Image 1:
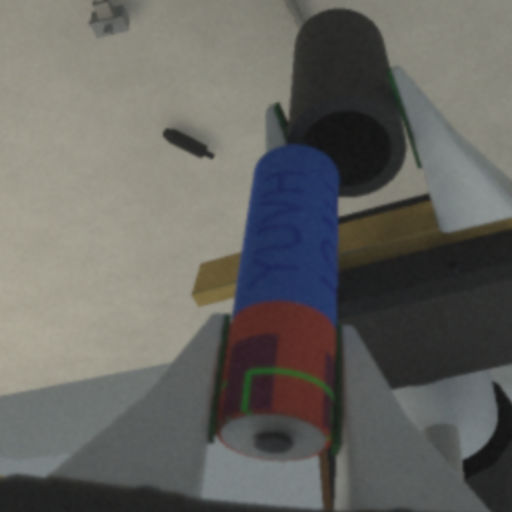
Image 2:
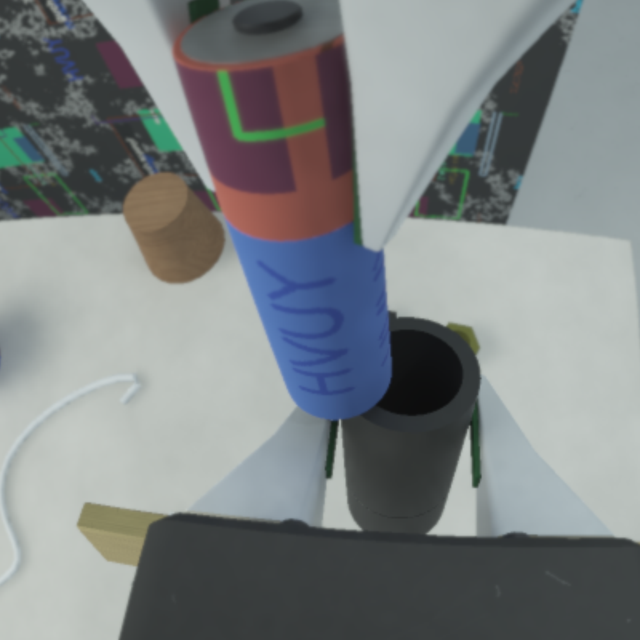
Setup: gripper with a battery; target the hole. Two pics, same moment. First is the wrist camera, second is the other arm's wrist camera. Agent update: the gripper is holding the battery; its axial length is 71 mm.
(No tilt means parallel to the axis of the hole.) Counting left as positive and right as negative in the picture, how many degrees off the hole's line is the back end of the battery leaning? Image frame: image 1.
1.5°

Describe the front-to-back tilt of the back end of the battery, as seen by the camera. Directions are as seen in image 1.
Leaning away from the camera

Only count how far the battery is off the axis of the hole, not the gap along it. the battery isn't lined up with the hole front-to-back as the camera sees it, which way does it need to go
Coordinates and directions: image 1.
forward, toward the camera

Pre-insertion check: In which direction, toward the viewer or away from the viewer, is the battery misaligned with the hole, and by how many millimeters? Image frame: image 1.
Away from the viewer, 7.2 mm

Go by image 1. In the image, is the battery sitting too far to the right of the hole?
No

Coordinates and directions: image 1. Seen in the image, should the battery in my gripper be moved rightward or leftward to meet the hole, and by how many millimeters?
Rightward, 12.3 mm

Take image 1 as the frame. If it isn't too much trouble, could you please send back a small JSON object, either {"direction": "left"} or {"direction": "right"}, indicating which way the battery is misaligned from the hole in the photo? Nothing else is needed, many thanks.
{"direction": "left"}
